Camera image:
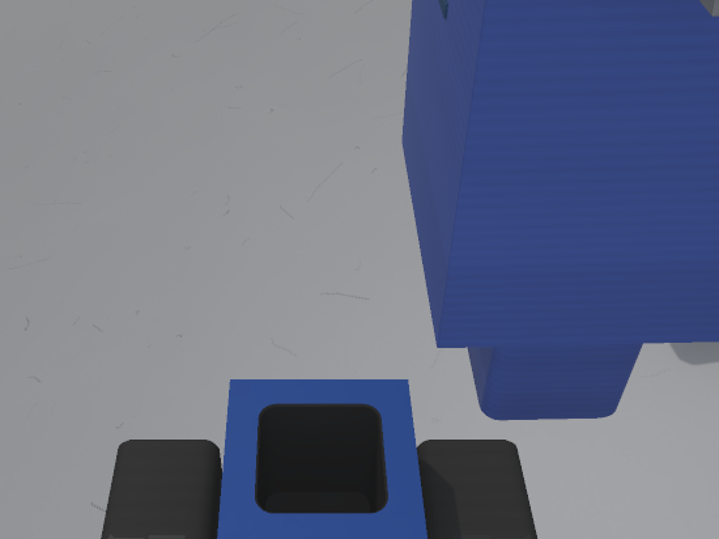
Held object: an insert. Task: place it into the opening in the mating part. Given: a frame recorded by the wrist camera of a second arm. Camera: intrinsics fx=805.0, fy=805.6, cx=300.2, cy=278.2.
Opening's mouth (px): (320, 455)
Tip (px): (535, 368)
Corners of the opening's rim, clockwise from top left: (260, 405), (378, 405), (387, 511), (256, 511)
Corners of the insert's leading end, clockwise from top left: (464, 324), (581, 321), (614, 417), (484, 420)
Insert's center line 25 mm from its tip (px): (621, 55)
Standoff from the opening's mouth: 8.9 mm
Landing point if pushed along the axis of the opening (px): (512, 439)
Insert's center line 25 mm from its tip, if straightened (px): (634, 54)

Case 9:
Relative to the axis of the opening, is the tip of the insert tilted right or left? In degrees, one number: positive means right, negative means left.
1.5

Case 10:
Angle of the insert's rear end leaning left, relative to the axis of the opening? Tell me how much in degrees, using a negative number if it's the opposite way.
1.5

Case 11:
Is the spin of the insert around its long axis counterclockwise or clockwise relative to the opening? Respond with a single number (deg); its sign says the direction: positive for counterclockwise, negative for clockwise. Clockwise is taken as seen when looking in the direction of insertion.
0.4

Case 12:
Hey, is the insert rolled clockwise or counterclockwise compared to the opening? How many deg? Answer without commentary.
Counterclockwise, 0.4°

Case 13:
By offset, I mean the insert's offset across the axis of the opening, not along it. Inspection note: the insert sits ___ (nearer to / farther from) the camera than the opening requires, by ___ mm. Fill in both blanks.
Farther from, 5.2 mm

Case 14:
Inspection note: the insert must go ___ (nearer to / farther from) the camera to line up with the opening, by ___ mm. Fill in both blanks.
Nearer to, 5.2 mm

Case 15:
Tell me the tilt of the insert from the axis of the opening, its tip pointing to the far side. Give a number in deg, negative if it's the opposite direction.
0.4

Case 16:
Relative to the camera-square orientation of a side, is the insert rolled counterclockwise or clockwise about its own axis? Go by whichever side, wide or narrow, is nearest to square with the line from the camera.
Counterclockwise
